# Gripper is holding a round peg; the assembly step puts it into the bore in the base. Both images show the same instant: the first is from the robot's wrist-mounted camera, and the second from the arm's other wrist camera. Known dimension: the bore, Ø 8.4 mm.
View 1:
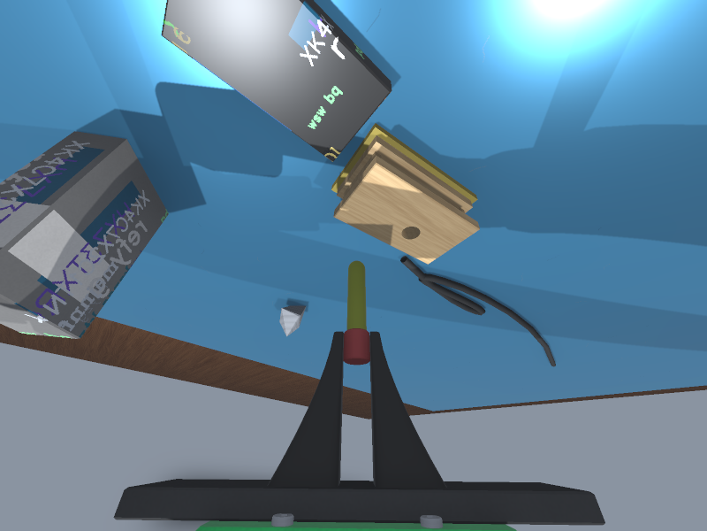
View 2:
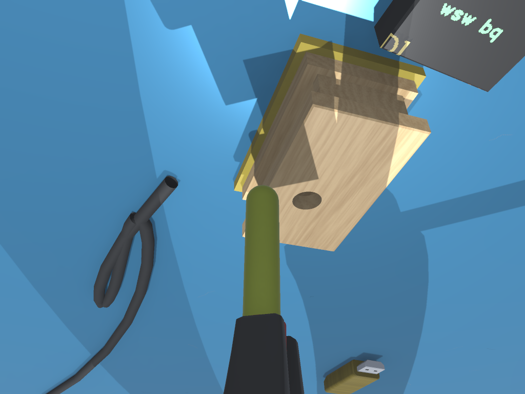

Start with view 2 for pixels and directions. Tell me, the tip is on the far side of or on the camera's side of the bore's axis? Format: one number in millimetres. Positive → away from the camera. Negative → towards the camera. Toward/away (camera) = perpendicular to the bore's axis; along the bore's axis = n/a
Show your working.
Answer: View 2: tip at (262, 188), bore at (307, 200)
View 1: tip at (356, 262), bore at (410, 233)
Let g be the gap along the axis, d the offset away from view 2's camera, and s the offset to the right in view 2
s ≈ -11.1 mm
In view 2 it looks -4.0 mm out along the axis: 0.79 g + 0.61 d + 0.03 s = -4.0
In view 1 it looks -25.0 mm across the axis (right is positive): 0.92 d + 0.39 s = -25.0
Solving: g = 12.7 mm, d = -22.5 mm
=> -22.5

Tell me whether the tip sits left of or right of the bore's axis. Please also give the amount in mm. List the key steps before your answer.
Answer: Tip at (262, 188), bore at (307, 200)
Gap along the axis ≈ 12.5 mm
Pushed straight in, it lands at (261, 149)
Its miss has a component of 41.8 px left
Scale that way ≈ 3.75 px/mm
Offset = 41.8 / 3.75 = 11.1 mm
=> left, 11.1 mm

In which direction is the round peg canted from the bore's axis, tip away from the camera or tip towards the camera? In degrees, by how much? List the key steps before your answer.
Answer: If it were straight, the round peg would be seen about 51° from end-on
It's seen about 54° from end-on
Its tail end leans 54 - 51 = 3° away from the camera, so its tip points towards the camera
=> towards, 3 degrees
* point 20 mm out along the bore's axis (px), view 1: (414, 268)
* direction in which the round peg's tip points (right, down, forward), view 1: [0.01, -0.82, 0.57]
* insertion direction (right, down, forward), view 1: [0.06, -0.79, 0.61]
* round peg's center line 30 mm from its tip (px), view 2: (261, 309)
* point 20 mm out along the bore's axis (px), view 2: (313, 261)
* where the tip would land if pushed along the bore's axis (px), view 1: (358, 241)

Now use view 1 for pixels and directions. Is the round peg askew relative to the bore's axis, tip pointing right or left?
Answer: left

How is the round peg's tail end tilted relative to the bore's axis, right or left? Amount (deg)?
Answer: right, 3 degrees
